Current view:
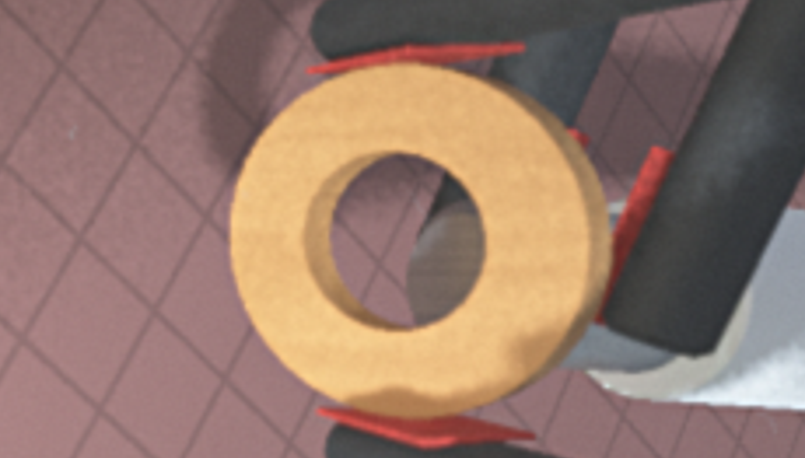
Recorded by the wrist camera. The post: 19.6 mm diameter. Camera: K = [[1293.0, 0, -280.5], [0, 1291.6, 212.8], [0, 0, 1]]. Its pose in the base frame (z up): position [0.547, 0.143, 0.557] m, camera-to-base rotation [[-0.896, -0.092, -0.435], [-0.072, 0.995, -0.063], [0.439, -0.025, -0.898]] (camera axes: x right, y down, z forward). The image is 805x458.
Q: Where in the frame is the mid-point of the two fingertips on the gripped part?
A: (361, 239)
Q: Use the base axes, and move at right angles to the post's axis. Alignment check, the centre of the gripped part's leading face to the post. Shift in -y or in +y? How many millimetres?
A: 4.1 mm +y
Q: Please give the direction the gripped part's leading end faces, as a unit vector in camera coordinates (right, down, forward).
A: [0.81, -0.04, 0.59]
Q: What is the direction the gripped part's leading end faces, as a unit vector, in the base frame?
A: [-0.98, -0.13, -0.17]
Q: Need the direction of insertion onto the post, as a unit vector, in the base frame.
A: [-0.98, 0.00, 0.18]
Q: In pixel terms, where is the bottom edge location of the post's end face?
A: (450, 343)
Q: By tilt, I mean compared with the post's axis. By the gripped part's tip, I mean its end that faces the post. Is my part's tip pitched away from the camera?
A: Yes.
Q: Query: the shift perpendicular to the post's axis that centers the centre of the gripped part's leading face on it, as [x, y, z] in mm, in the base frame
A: [-0.2, 4.1, -1.3]
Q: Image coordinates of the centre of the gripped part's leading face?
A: (415, 238)
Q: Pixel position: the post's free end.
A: (457, 279)
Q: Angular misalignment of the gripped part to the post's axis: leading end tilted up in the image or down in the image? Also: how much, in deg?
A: 6° up
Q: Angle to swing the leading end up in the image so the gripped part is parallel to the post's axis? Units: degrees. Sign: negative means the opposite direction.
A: -6
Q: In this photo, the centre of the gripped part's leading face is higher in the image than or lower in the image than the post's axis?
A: higher
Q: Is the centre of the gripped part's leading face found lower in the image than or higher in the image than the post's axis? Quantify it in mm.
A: 4.2 mm higher
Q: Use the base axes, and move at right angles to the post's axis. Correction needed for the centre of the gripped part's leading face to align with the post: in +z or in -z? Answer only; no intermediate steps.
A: -z
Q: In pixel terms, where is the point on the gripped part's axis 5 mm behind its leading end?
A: (394, 241)
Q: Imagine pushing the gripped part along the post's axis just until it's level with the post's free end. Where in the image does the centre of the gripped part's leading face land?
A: (467, 244)
